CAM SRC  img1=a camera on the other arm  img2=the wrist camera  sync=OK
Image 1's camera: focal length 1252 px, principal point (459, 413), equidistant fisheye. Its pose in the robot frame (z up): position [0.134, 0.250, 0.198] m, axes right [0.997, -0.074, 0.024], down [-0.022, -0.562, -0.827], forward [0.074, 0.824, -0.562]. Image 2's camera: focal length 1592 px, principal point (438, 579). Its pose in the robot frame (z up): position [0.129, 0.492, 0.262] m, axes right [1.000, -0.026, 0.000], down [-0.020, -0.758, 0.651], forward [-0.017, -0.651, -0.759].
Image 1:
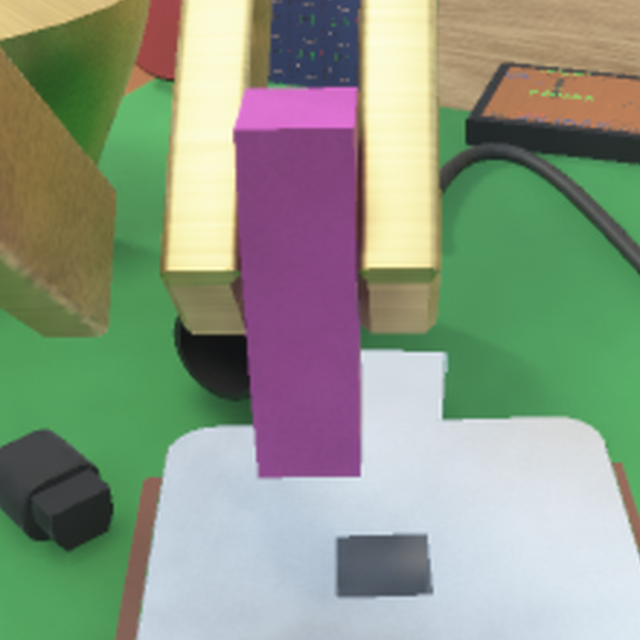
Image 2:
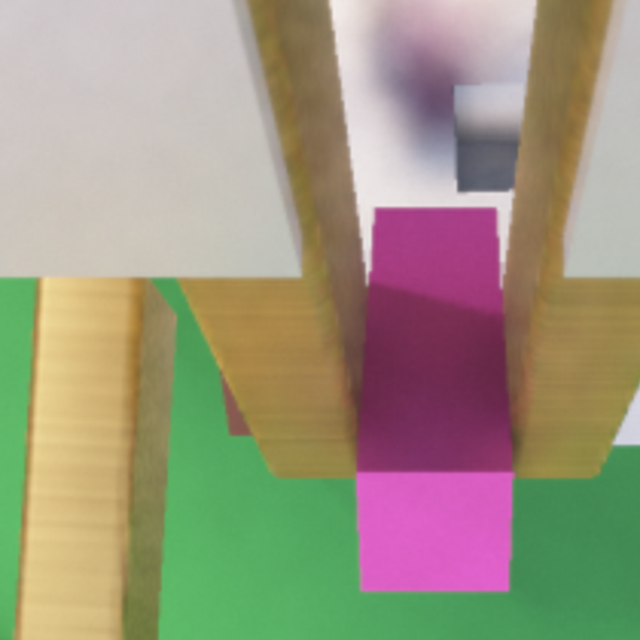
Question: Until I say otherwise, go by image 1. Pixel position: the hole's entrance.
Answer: (383, 564)

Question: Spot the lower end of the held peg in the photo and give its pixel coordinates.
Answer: (311, 447)

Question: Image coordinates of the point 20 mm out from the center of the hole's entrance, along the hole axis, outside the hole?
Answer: (381, 463)

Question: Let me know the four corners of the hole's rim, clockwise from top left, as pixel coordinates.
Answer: (335, 536), (427, 533), (433, 594), (336, 598)

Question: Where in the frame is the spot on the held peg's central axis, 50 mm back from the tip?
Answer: (297, 118)

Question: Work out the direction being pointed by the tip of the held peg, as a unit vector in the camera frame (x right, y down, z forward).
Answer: [-0.02, 0.83, 0.56]

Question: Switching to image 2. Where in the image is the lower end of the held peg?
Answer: (435, 262)

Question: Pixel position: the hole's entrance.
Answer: (512, 138)

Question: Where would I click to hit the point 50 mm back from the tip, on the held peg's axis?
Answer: (434, 524)

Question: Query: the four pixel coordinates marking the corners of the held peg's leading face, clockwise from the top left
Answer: (373, 207), (497, 207), (494, 314), (376, 314)

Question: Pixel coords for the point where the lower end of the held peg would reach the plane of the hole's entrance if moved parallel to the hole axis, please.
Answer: (435, 164)

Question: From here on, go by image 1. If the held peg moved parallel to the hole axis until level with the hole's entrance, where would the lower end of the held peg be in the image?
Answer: (319, 580)

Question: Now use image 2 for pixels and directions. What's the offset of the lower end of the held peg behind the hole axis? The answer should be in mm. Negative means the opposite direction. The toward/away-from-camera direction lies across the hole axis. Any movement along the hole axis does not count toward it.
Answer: 3.2

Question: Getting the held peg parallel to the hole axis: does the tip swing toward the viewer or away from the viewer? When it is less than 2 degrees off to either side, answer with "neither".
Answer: neither

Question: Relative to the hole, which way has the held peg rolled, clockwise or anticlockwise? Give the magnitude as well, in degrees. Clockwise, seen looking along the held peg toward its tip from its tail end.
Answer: Clockwise, 2 degrees
